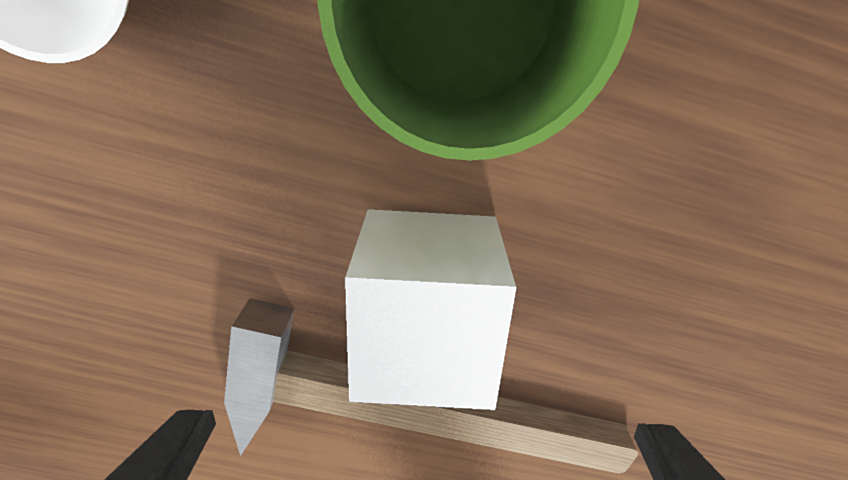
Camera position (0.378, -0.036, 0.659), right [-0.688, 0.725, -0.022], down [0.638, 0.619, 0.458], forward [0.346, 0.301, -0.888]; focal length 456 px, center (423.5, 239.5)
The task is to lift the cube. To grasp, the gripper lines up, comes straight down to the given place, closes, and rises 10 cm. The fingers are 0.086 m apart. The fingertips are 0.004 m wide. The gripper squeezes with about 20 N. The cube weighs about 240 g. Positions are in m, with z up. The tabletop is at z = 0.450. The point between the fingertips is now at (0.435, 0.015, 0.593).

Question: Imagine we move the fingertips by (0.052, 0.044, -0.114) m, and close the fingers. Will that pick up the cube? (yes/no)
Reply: yes

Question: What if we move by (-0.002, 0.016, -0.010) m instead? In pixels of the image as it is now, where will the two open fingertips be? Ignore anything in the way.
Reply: (295, 412) and (663, 423)

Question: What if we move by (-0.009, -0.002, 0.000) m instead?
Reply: (231, 386) and (669, 399)

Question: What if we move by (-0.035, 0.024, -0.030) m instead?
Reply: (421, 300) and (764, 309)

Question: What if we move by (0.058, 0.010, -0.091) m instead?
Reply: (255, 327) and (453, 333)

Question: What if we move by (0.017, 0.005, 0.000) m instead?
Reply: (194, 466) and (584, 479)
